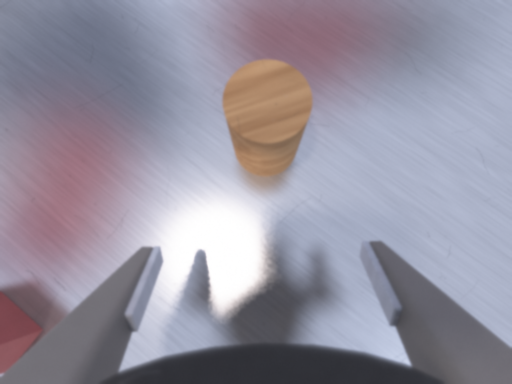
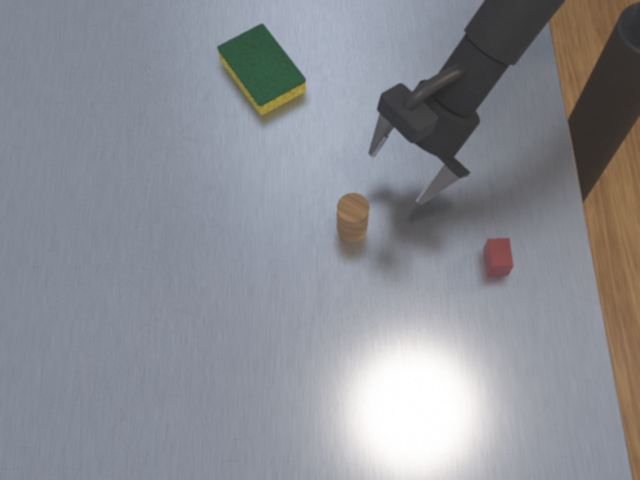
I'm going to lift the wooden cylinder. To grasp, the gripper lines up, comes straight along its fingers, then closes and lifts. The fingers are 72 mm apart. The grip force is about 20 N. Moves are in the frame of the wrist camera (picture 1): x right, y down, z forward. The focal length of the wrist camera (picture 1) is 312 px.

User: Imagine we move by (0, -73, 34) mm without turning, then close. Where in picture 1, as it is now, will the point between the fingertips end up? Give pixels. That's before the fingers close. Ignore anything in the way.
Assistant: (260, 82)

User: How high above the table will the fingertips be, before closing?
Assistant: 36 mm

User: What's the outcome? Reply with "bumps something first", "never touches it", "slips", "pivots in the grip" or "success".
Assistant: success
